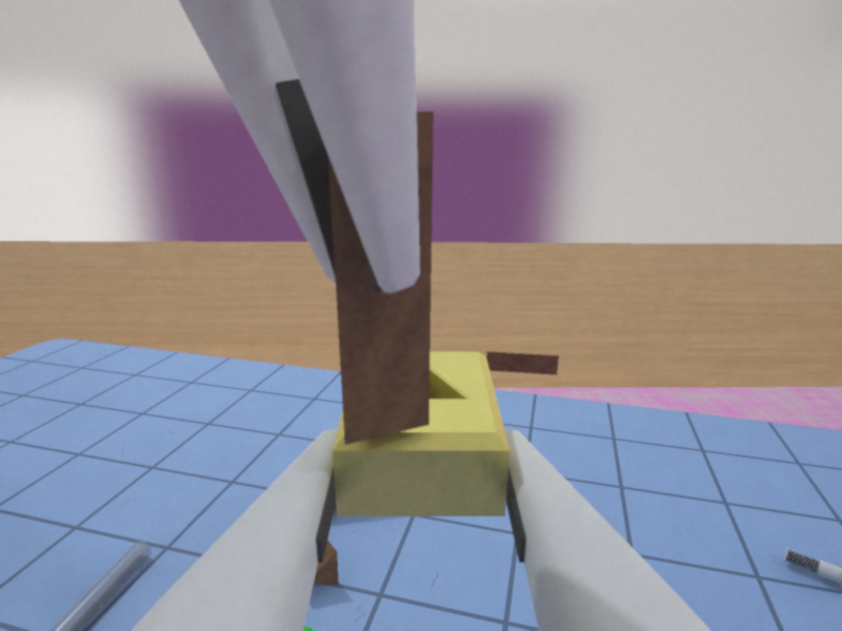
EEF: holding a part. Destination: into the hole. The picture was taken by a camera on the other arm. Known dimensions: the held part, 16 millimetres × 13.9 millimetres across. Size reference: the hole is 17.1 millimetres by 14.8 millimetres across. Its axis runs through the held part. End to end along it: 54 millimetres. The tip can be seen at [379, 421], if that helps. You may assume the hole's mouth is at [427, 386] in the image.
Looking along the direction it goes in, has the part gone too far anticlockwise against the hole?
Yes
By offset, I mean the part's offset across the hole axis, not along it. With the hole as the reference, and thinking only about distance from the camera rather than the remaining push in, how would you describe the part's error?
Closer to the camera than the target
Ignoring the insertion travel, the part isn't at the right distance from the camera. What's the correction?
Move it farther from the camera.
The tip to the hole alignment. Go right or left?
Right
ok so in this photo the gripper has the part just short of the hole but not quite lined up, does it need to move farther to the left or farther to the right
farther to the right
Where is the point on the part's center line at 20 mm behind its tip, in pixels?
[377, 322]
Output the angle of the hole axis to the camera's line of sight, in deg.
60.6 degrees
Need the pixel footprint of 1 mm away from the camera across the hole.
2.3
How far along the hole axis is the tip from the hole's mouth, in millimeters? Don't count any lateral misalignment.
2.9 mm
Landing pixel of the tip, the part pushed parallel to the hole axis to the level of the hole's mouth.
[380, 434]
